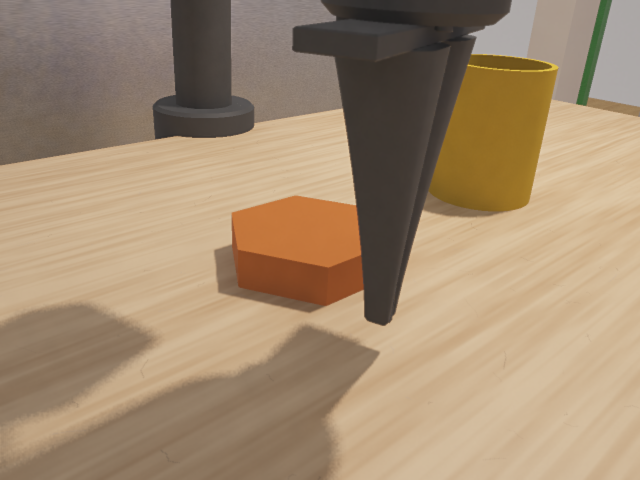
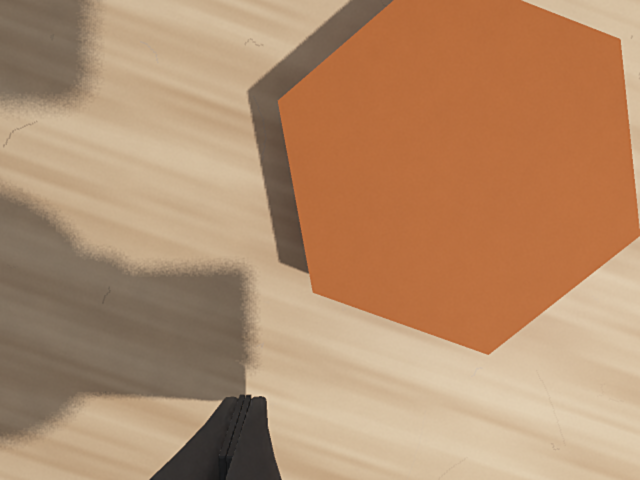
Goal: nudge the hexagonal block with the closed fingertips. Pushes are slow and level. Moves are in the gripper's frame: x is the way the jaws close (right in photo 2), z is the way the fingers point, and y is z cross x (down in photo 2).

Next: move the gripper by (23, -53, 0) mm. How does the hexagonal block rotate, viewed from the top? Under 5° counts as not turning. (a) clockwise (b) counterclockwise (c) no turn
a

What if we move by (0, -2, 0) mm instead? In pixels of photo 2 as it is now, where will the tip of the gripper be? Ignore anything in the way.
(246, 405)

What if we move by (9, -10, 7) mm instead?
(283, 363)

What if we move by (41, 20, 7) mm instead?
(408, 469)

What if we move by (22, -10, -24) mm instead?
(338, 417)

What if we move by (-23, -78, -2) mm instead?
(126, 82)

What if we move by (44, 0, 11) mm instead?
(418, 391)
